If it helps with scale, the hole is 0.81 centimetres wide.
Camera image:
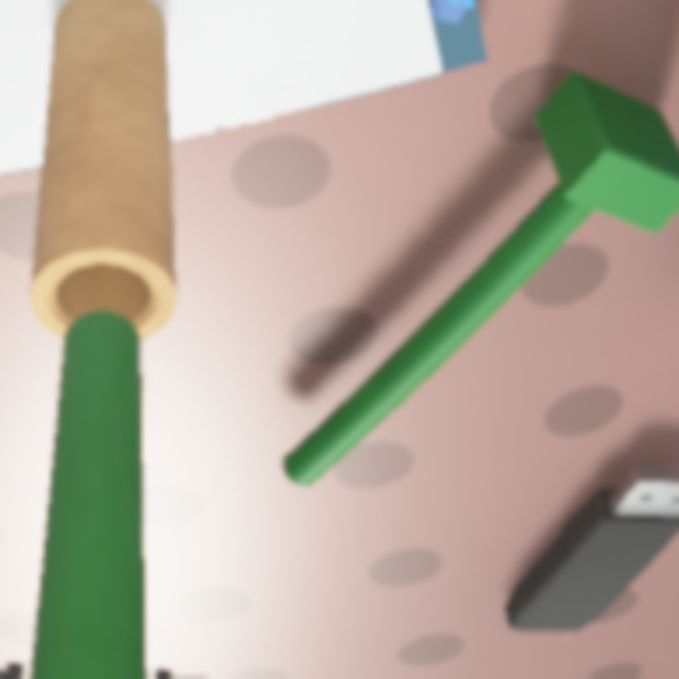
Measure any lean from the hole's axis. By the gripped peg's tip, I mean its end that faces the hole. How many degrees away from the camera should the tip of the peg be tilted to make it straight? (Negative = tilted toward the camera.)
-21°
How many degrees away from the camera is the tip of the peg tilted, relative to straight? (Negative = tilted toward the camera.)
21°
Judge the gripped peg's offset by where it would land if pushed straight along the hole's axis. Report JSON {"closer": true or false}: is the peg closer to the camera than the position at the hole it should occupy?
{"closer": true}
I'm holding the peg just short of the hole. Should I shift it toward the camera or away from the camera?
I should shift it away from the camera.
